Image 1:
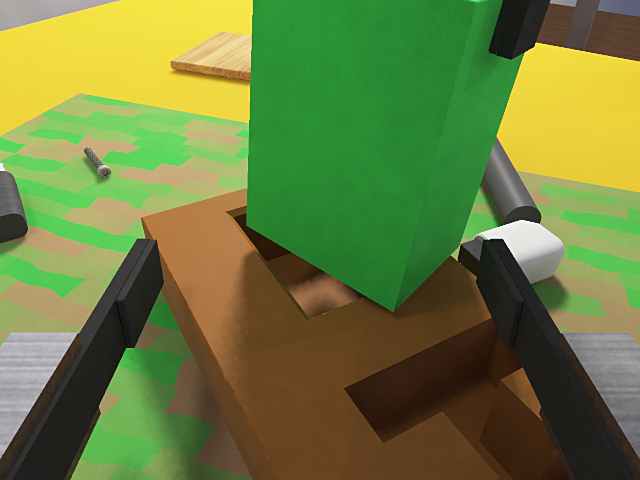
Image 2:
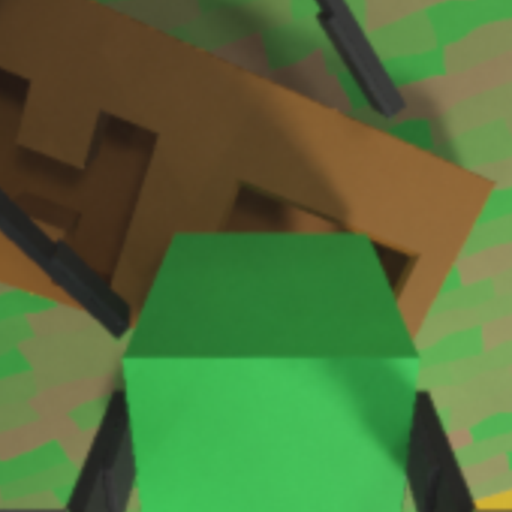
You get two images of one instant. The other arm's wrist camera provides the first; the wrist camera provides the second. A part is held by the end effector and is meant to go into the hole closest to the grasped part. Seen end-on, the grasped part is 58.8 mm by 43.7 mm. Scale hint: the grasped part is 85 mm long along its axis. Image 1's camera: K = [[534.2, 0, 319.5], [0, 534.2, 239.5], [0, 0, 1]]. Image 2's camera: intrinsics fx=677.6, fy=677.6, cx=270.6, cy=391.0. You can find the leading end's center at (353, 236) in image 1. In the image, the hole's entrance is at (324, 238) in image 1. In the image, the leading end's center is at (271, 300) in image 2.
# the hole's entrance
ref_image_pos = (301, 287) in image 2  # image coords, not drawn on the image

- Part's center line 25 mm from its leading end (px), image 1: (365, 173)
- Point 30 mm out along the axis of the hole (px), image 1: (326, 162)
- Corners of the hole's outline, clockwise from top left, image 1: (232, 212), (335, 182), (428, 266), (309, 314)
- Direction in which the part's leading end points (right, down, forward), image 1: [-0.11, 0.79, 0.61]
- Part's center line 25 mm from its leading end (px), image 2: (271, 332)
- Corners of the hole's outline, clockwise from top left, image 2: (240, 186), (412, 257), (353, 375), (191, 317)
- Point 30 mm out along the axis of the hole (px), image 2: (313, 318)
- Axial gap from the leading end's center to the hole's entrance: 4 mm
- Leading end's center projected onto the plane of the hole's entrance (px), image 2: (270, 296)
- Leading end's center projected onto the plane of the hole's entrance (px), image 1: (353, 245)
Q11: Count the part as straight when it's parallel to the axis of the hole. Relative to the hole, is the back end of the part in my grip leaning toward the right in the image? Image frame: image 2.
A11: No
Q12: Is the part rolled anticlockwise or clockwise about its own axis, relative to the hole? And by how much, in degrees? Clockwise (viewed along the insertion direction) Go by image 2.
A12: Anticlockwise, 23°
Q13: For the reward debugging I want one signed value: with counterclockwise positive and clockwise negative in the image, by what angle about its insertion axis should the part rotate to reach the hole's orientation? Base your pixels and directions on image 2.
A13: -23°
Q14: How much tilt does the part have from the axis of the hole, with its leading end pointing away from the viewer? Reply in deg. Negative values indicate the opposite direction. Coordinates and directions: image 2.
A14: -2
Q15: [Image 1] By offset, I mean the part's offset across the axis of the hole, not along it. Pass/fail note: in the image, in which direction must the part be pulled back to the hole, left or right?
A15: Left
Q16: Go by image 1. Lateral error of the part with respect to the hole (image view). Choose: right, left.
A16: Right
